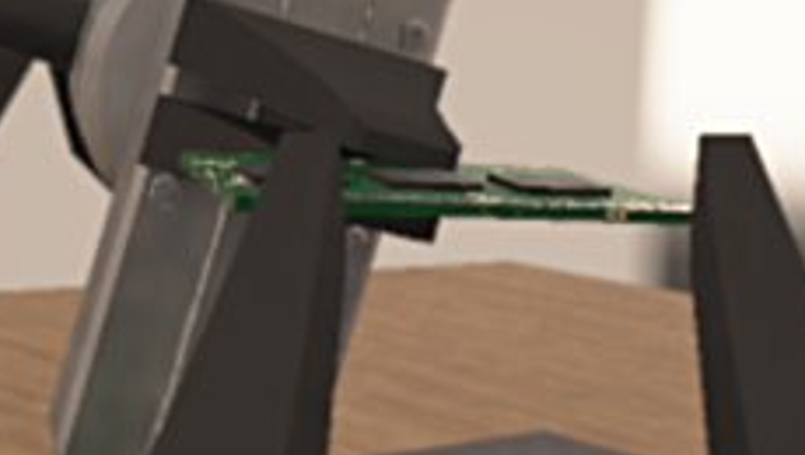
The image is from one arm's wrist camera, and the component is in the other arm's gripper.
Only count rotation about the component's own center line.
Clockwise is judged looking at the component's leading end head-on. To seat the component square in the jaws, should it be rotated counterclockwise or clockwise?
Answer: clockwise
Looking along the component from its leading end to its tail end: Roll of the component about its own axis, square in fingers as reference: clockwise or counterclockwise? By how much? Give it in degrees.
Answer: 13° counterclockwise
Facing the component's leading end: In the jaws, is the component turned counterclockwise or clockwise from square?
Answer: counterclockwise
